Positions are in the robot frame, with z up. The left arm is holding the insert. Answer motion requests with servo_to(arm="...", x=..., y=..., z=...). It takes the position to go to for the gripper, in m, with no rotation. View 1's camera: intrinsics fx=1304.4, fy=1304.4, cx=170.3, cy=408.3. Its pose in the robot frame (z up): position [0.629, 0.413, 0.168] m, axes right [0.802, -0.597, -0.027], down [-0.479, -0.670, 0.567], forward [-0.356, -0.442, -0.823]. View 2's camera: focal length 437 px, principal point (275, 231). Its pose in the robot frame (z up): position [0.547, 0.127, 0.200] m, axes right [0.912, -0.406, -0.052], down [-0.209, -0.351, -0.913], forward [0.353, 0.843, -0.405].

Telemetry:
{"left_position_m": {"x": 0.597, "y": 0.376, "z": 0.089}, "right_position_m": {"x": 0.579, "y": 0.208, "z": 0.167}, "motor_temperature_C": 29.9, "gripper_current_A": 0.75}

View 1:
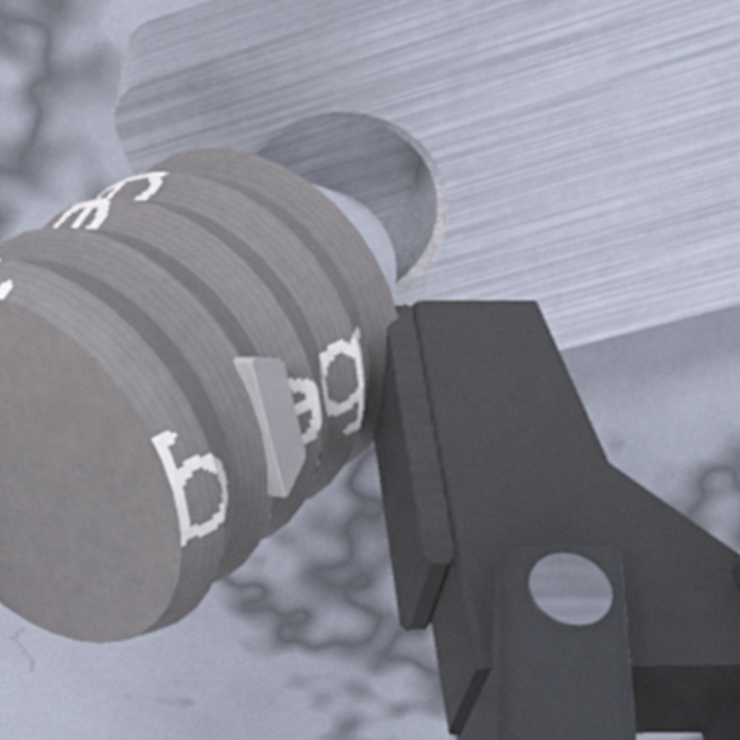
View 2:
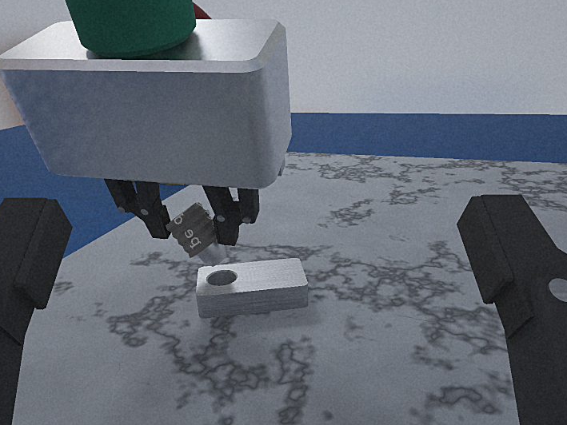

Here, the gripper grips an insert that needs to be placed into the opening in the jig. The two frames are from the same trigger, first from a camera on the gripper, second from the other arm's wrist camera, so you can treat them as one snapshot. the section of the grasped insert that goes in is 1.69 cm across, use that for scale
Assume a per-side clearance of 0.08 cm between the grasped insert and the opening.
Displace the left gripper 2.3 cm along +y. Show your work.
Now at {"x": 0.597, "y": 0.376, "z": 0.089}
Move by {"x": 0.000, "y": 0.023, "z": 0.000}
x: 0.597 + 0.000 = 0.597
y: 0.376 + 0.023 = 0.399
z: 0.089 + 0.000 = 0.089
So: servo_to(arm="left", x=0.597, y=0.399, z=0.089)
